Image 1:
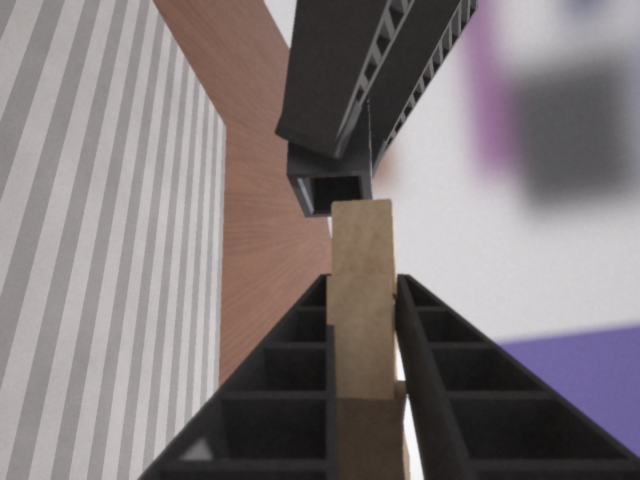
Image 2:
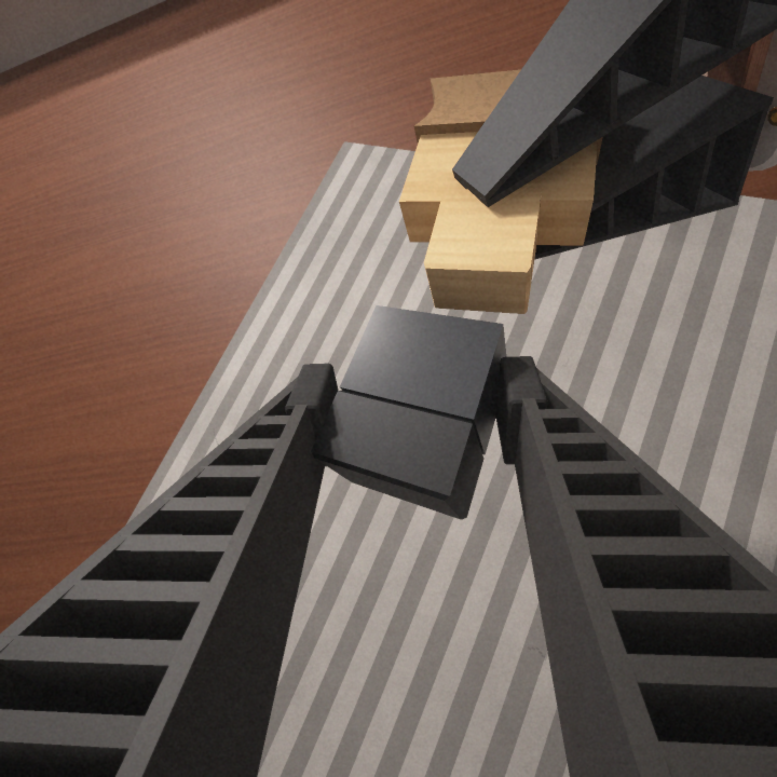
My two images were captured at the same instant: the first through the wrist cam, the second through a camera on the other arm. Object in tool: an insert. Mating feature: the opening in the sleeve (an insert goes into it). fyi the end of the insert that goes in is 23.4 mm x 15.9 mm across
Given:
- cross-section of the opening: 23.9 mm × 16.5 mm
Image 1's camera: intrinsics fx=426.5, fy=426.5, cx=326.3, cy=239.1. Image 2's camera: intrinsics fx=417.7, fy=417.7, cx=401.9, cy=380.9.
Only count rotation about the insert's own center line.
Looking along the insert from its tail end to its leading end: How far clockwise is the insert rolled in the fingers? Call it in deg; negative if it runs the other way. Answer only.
-10.3
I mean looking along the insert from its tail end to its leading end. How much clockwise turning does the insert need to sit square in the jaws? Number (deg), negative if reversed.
10.3
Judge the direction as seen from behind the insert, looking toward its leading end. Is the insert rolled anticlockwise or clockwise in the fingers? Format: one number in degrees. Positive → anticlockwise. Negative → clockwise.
10.3
